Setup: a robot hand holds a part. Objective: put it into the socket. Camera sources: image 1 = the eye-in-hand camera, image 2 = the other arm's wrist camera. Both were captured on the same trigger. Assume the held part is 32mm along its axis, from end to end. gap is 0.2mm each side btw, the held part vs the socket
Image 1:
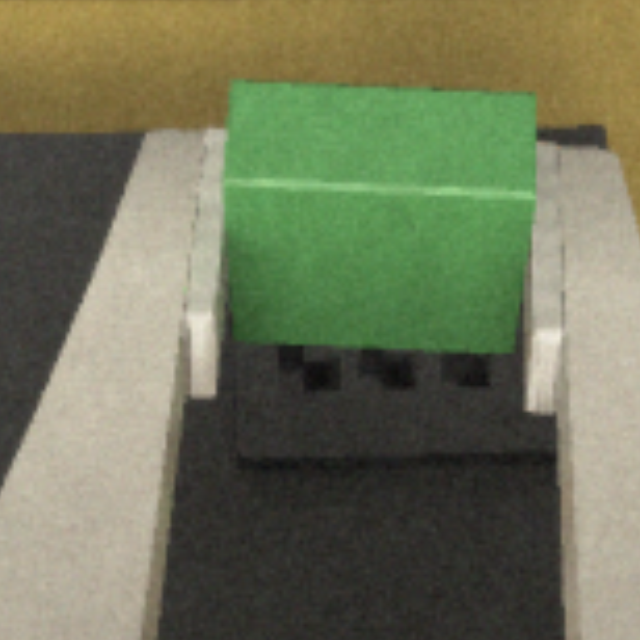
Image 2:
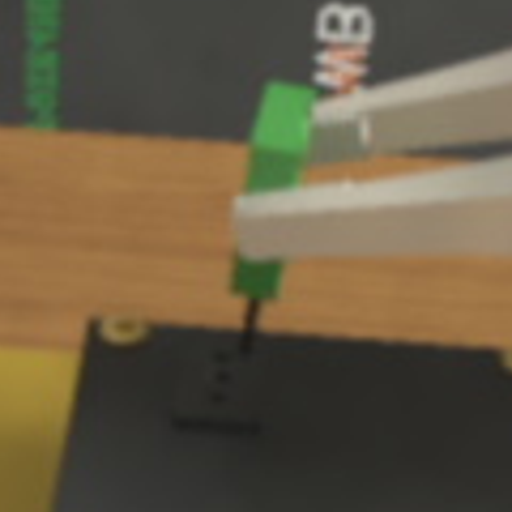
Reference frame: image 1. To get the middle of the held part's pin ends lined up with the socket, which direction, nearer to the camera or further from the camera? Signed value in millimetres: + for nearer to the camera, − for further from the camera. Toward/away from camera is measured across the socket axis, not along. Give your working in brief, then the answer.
Image 1: tip at x=372, y=364, socket at x=397, y=371
Image 2: tip at x=250, y=331, socket at x=220, y=375
Let g be the gap along the axis, d the offset away from image 1's camera, and s the offset to the right in image 1
s ≈ -1.7 mm
In image 1 it looks 0.1 mm out along the axis: 0.42 g + 0.91 d + 0.01 s = 0.1
In image 2 it looks 6.1 mm out along the axis: 0.85 g + 0.13 d + 0.51 s = 6.1
Solving: g = 8.8 mm, d = -3.9 mm
Answer: -3.9
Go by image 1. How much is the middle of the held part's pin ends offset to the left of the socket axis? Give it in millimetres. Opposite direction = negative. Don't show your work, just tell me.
1.7
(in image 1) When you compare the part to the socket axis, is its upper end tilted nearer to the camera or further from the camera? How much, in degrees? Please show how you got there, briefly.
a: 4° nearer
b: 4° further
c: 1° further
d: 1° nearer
If it were straight, the part would be seen about 25° from end-on
It's seen about 21° from end-on
Its upper end leans 25 - 21 = 4° nearer to the camera, so its tip points further from the camera
Answer: a
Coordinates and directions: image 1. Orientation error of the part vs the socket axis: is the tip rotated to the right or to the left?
Right
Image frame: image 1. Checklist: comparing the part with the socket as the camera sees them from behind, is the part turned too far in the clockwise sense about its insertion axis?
Yes
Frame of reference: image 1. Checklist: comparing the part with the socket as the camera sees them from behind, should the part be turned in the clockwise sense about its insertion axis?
No
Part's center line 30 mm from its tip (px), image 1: x=380, y=153
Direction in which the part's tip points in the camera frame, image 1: [-0.01, 0.60, 0.80]
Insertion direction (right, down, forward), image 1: [-0.07, 0.64, 0.76]
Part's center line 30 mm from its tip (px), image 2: x=280, y=130
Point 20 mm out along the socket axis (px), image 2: x=230, y=243
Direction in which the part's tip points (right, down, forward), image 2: [-0.10, 0.82, 0.56]
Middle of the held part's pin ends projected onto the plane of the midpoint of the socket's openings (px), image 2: x=245, y=387
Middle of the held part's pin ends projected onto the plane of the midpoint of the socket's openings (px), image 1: x=361, y=422
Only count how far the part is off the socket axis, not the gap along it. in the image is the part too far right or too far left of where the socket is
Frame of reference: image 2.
too far right
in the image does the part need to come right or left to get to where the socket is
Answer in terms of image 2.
left
